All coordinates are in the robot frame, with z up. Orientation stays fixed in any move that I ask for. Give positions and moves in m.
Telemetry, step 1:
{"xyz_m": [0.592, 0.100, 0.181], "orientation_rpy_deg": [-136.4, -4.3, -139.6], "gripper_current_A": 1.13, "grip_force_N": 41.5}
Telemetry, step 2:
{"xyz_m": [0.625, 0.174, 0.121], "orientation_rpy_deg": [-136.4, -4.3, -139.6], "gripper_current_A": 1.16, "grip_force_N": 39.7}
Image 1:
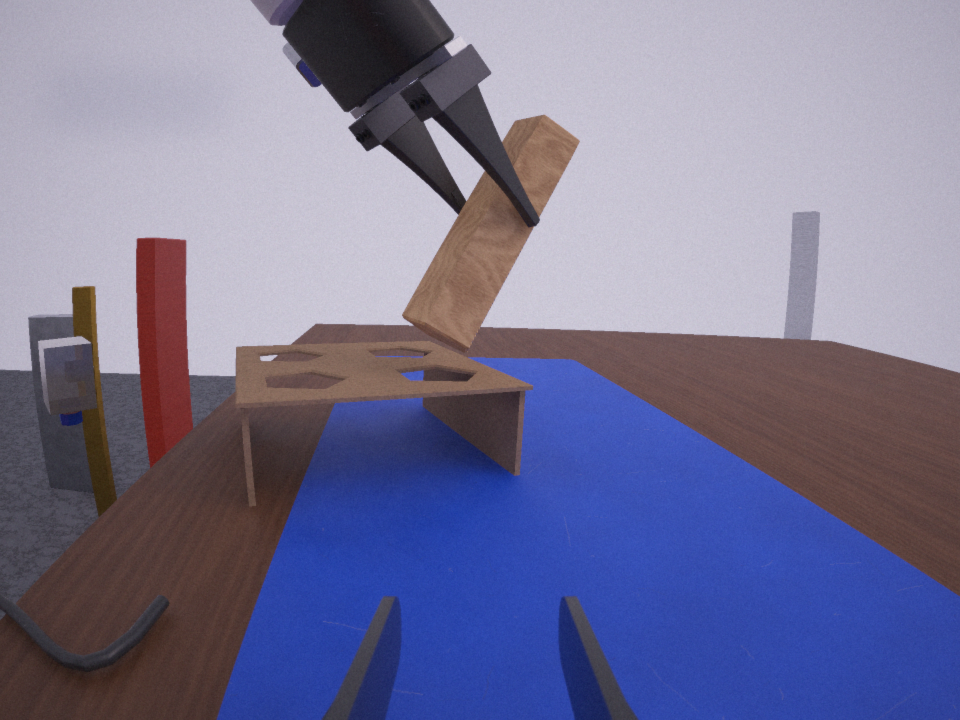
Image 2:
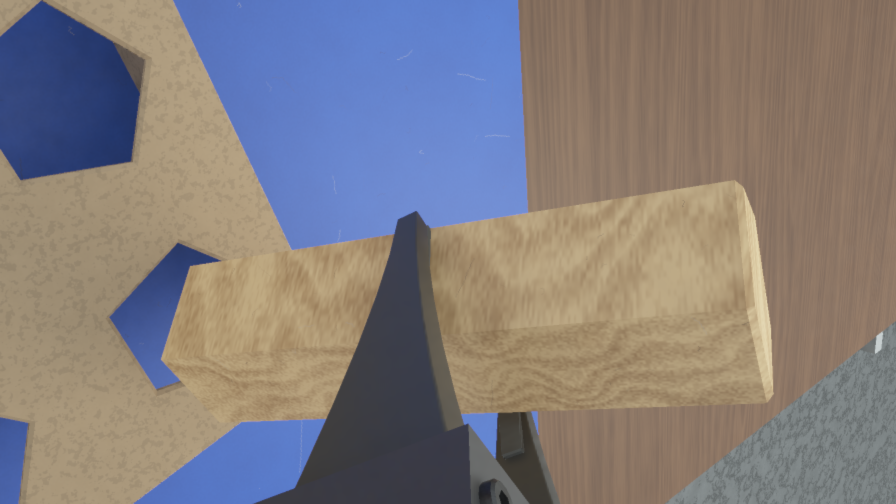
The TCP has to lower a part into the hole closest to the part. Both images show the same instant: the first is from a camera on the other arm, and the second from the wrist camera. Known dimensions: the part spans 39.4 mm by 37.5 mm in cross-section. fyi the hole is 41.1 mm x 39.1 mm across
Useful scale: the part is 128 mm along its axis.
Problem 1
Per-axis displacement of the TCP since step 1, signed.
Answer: [0.033, 0.074, -0.060]
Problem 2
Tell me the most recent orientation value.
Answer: [-136.4, -4.3, -139.6]
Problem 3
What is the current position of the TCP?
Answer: [0.625, 0.174, 0.121]
